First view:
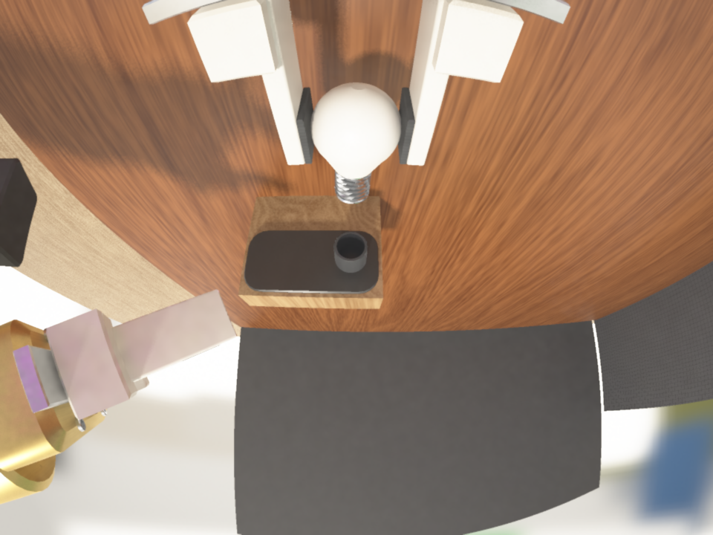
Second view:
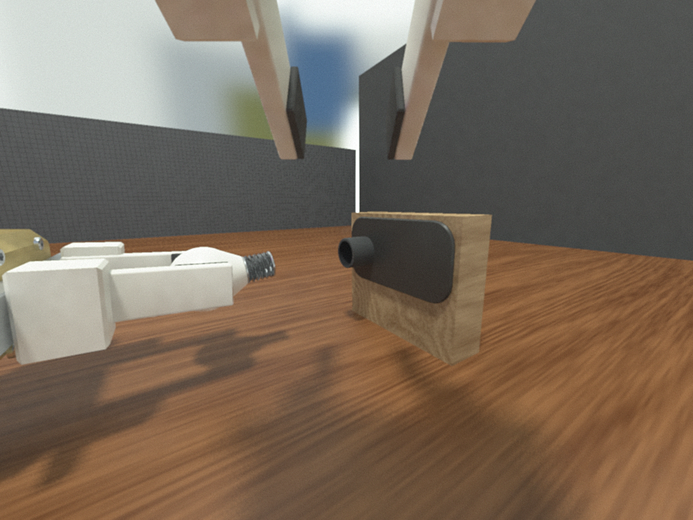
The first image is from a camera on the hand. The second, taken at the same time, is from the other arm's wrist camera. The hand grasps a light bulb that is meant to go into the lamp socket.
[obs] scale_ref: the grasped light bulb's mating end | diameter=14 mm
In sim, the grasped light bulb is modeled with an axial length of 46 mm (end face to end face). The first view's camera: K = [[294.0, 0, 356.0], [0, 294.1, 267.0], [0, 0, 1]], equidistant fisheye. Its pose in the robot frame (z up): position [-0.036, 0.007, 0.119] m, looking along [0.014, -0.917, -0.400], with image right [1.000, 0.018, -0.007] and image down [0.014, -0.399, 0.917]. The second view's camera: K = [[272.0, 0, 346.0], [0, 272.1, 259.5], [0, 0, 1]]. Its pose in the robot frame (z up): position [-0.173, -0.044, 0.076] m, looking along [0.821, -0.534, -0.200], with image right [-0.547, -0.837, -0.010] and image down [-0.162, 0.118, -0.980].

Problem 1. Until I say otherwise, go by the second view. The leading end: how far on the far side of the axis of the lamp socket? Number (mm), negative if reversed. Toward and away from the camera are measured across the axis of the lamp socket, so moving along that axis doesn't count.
+0.5

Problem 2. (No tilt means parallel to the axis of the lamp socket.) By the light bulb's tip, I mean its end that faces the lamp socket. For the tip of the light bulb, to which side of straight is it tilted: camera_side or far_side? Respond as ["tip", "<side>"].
["tip", "camera_side"]

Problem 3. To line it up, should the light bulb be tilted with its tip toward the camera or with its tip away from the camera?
Tilt it 3° with its tip away from the camera.

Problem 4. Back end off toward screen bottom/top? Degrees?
Toward screen bottom, 6°

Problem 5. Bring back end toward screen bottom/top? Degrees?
Toward screen top, 6°

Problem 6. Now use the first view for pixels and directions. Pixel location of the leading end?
(351, 192)

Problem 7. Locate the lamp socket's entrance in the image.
(350, 246)

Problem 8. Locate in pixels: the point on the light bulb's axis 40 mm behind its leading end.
(357, 103)

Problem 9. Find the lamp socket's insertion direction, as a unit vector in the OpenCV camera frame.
[-0.02, 0.40, 0.92]

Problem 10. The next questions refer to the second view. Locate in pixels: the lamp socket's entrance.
(345, 253)

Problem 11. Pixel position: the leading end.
(271, 263)

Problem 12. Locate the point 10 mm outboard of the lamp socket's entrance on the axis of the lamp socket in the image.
(331, 255)

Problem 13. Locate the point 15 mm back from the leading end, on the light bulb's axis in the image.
(241, 270)

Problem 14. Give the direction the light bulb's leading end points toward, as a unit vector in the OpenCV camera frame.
[0.85, -0.22, 0.48]

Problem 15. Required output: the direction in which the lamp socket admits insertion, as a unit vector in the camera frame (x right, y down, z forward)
[0.84, -0.12, 0.53]

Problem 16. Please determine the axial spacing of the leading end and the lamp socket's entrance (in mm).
45.1 mm

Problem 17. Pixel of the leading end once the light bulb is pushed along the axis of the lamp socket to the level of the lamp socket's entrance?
(345, 254)

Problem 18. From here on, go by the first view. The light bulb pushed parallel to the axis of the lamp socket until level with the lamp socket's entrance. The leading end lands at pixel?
(351, 244)
